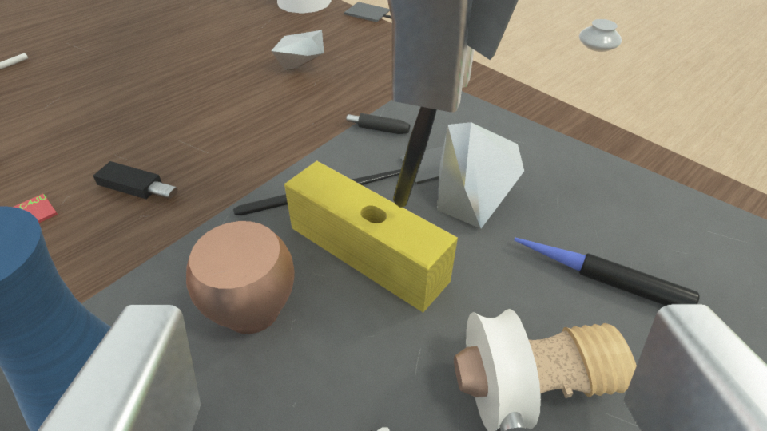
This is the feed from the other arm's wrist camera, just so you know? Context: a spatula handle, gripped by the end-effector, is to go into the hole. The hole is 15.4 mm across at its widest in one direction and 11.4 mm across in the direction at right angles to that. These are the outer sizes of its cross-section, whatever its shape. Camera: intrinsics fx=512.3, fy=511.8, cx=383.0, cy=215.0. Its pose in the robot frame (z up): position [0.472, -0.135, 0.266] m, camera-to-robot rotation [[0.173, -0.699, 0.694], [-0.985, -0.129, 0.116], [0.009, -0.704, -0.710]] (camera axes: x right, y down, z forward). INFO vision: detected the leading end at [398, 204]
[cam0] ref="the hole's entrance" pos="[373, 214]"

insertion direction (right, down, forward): [-0.01, 0.70, 0.71]
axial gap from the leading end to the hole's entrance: 9.8 mm
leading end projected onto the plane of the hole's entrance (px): [398, 217]
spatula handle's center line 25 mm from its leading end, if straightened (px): [400, 167]

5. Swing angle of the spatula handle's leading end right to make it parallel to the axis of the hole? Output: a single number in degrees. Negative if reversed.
6

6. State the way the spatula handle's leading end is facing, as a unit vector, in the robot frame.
[0.31, 0.16, -0.94]

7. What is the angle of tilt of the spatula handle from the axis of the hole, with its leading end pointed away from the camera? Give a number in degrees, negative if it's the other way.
20

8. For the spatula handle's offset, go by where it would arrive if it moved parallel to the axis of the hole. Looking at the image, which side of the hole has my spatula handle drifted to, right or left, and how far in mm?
Right, 13.5 mm

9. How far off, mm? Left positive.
-13.5 mm

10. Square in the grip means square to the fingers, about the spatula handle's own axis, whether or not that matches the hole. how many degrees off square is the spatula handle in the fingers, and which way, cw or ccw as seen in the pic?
16° cw

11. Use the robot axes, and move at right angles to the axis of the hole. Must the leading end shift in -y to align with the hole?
no

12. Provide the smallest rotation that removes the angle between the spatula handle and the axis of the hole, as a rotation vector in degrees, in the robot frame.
[-9, 18, 0]
